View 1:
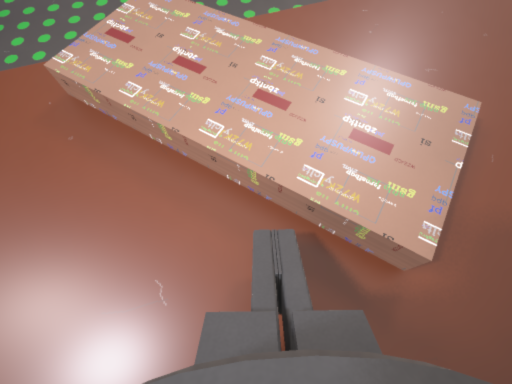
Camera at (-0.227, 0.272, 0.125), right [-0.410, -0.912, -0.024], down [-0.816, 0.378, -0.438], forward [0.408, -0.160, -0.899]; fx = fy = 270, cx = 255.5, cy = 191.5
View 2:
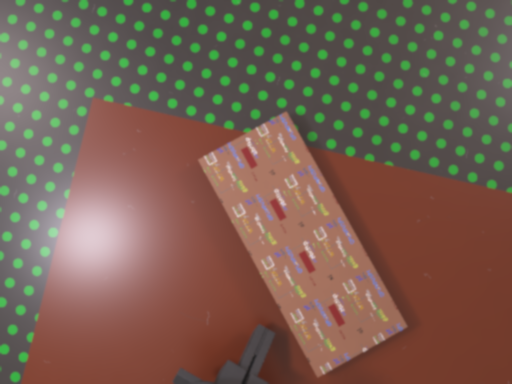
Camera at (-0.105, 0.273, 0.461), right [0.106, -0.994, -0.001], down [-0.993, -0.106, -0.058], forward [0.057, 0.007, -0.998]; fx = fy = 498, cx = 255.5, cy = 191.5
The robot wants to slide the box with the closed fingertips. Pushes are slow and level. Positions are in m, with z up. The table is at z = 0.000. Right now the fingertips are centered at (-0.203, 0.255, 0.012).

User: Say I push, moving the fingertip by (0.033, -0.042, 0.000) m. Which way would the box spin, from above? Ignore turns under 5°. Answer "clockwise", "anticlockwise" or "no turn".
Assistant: anticlockwise

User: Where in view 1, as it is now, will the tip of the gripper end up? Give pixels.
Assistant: (321, 152)

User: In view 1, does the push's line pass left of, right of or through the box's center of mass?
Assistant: Right of it

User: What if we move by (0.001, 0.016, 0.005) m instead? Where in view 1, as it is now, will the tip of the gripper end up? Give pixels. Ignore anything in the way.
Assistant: (235, 257)

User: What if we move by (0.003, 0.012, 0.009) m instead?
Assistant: (243, 247)

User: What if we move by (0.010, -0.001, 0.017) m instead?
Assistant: (266, 210)

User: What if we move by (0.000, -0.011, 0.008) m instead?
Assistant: (300, 230)

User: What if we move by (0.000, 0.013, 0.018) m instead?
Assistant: (241, 249)
